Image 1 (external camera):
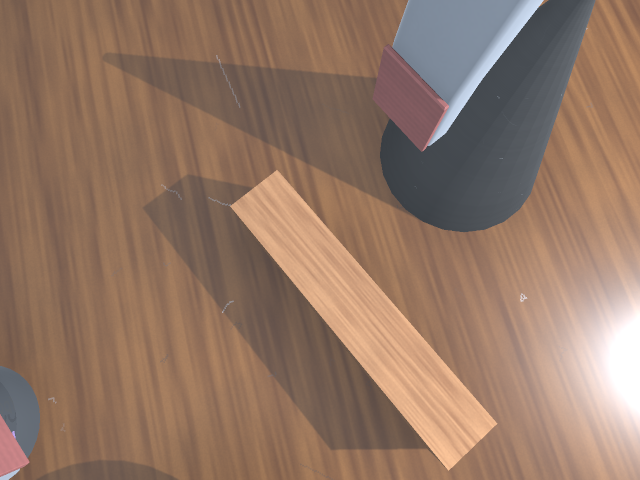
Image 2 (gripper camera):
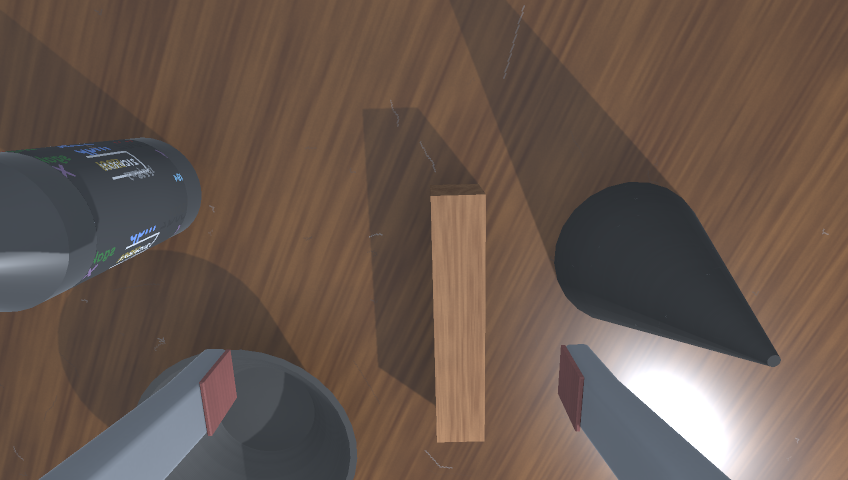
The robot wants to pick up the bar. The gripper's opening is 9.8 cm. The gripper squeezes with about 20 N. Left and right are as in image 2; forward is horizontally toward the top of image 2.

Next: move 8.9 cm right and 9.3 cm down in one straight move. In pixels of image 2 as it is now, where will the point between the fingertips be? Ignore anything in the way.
[589, 270]

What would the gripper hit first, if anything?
The cone

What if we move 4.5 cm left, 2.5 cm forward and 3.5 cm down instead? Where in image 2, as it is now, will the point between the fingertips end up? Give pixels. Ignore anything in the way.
[273, 257]

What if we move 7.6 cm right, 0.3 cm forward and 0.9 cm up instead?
[662, 378]

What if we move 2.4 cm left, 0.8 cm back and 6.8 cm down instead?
[351, 307]

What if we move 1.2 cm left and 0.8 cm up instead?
[350, 387]
